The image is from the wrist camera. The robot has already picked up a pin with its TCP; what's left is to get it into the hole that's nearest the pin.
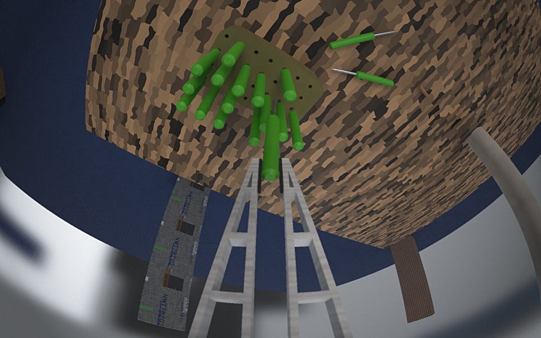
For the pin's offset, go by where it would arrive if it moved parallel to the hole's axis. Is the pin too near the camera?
No

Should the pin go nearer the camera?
Yes

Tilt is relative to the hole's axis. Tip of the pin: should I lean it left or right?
Left.

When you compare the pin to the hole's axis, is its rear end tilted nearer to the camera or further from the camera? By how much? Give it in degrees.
0°
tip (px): (274, 99)
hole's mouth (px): (275, 82)
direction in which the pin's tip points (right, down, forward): [0.04, -0.70, 0.71]
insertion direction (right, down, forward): [0.00, -0.70, 0.71]

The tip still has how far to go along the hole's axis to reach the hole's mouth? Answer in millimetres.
Can't tell exactly from this far: roughly 19 to 42 mm. A closer look would settle it.
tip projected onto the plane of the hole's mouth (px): (273, 84)
